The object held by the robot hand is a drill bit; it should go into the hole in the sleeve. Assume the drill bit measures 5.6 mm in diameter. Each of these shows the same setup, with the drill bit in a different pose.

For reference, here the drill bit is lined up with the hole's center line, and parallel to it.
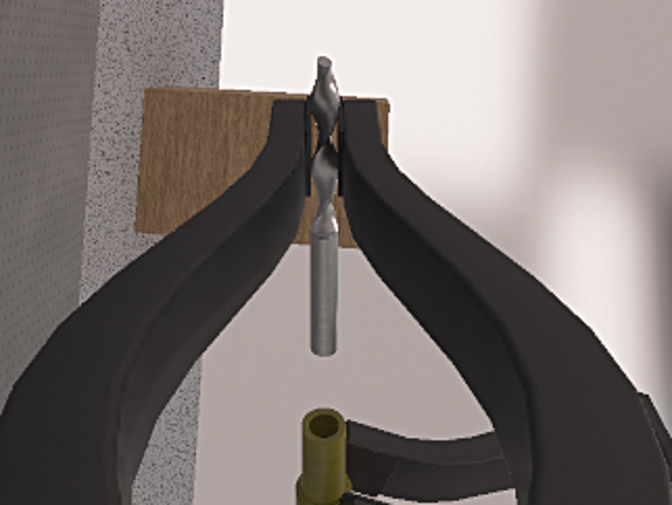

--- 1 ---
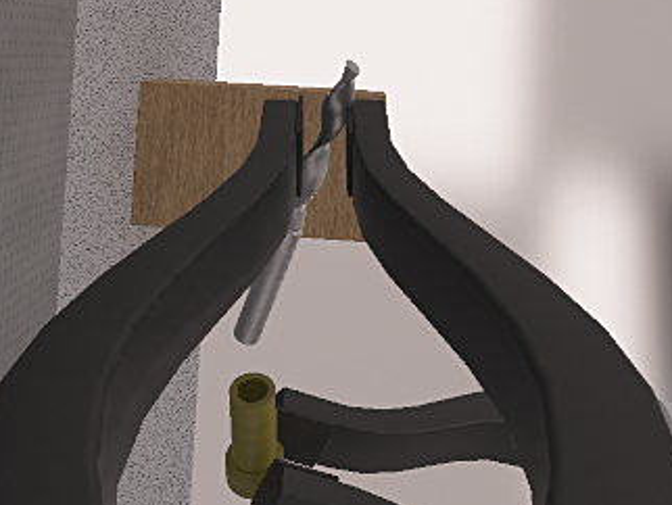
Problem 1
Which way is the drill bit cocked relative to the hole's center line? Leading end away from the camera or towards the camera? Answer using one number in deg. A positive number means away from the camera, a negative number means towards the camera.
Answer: 2
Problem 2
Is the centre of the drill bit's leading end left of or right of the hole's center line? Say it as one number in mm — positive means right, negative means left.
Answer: -1.0
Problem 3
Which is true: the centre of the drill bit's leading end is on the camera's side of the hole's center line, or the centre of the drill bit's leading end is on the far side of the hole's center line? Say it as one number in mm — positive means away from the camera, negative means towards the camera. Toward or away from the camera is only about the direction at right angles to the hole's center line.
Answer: 3.9
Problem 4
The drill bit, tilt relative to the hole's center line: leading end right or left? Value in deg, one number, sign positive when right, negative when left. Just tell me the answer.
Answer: -19
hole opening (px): x=252, y=389

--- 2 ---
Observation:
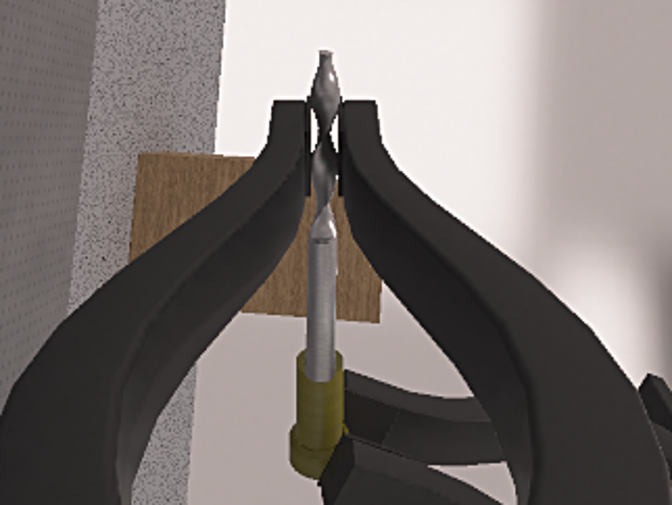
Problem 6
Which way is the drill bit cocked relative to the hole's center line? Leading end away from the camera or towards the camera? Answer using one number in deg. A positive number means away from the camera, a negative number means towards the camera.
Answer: -6
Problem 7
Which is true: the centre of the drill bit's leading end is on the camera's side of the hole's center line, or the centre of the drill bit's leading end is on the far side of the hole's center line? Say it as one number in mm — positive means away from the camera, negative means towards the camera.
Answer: -5.2
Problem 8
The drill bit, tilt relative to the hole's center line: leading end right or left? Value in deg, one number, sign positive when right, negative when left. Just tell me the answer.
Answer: 0
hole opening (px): x=319, y=360

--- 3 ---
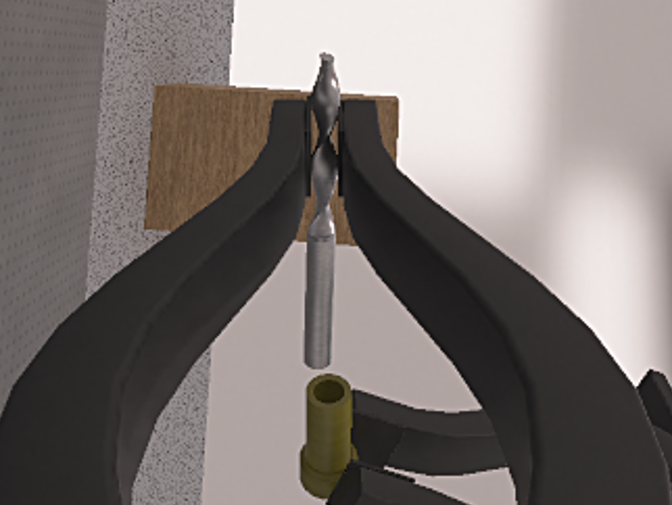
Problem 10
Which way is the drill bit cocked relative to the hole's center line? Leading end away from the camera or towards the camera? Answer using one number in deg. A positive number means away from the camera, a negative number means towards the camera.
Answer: -5
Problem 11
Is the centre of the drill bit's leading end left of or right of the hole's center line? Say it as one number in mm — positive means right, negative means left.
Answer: -2.4
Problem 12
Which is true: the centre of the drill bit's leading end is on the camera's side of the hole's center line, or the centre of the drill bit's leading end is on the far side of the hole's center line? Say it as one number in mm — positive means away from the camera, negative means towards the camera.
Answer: -2.3
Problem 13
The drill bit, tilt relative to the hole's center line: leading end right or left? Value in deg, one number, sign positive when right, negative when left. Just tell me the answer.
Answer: -2
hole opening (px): x=328, y=390

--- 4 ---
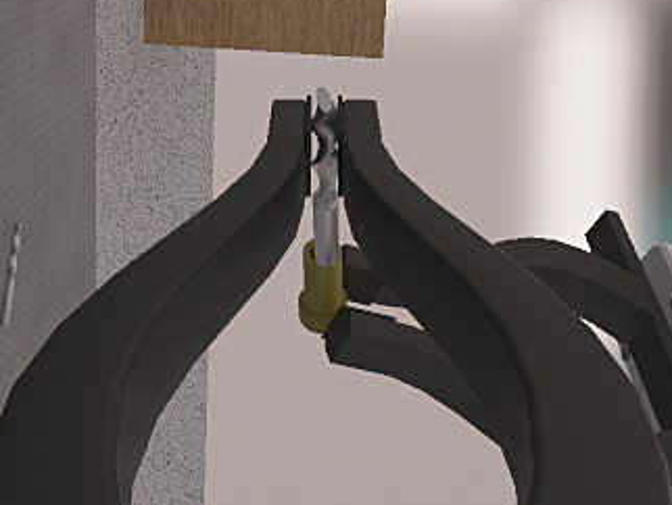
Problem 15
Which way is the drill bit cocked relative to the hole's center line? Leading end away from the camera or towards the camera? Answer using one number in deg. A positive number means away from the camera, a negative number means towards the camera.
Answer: 17
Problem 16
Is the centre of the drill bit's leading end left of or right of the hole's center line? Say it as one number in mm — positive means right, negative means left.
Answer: 1.0
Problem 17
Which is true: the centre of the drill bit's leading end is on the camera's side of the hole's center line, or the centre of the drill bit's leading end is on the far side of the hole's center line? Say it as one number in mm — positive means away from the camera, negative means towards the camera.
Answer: -4.6
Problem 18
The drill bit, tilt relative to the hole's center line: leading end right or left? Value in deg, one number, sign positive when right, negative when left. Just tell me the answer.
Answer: 0
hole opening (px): x=322, y=251

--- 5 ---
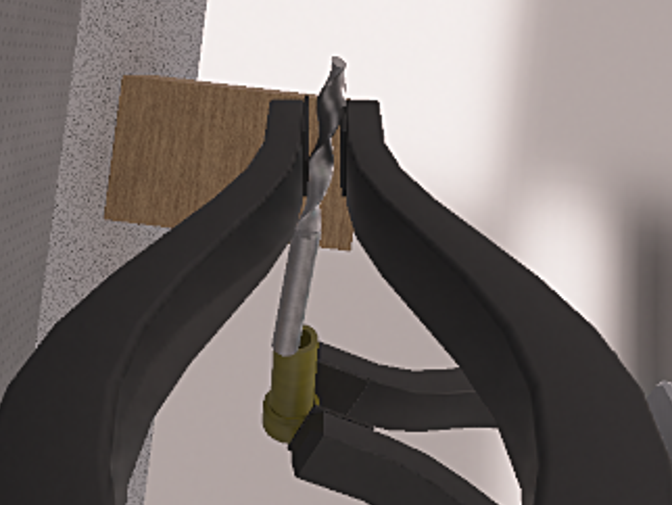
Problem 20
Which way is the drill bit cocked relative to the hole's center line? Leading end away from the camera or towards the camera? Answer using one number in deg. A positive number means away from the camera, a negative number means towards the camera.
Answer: 0
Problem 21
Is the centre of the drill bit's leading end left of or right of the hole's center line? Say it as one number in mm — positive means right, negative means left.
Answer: -2.2
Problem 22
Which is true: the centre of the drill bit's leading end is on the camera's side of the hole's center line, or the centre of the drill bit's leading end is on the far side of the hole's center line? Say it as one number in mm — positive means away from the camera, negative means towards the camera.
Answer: -6.1
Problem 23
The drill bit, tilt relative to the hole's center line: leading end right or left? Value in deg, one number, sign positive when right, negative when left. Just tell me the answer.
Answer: -6
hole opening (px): x=296, y=337

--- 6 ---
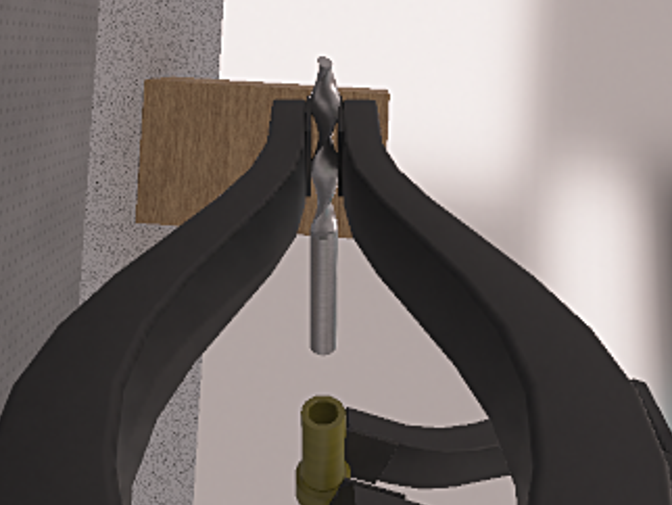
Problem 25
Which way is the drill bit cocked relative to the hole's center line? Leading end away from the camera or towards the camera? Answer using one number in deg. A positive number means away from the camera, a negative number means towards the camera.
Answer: 0
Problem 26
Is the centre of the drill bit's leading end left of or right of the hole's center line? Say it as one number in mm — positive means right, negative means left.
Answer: 0.0
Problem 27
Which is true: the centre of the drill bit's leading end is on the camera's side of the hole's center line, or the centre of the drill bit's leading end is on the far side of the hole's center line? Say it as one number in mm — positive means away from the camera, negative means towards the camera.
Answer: -1.2
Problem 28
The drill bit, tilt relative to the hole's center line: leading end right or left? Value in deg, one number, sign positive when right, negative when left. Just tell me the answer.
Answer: 0
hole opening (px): x=323, y=412

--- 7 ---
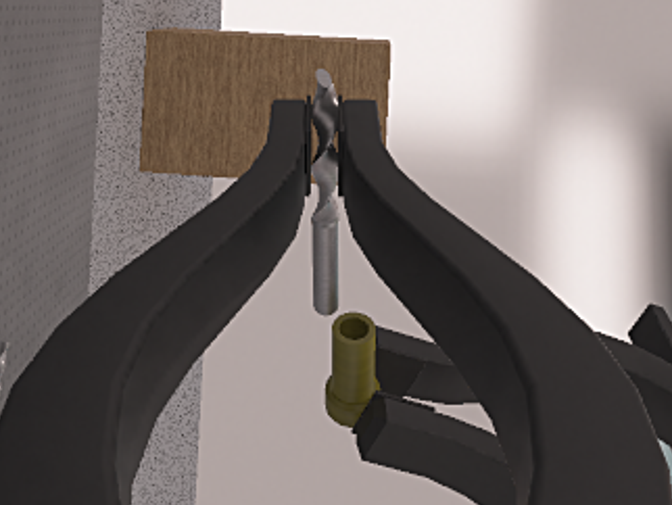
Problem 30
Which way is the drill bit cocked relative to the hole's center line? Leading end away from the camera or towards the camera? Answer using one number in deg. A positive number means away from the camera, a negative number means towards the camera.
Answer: 11
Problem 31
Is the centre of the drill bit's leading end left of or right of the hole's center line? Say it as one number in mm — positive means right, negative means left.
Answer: -6.2
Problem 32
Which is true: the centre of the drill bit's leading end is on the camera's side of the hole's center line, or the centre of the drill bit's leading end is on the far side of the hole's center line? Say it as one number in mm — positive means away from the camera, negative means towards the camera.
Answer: 3.3
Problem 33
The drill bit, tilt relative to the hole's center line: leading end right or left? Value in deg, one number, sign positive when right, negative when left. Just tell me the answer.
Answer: 0
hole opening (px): x=353, y=328
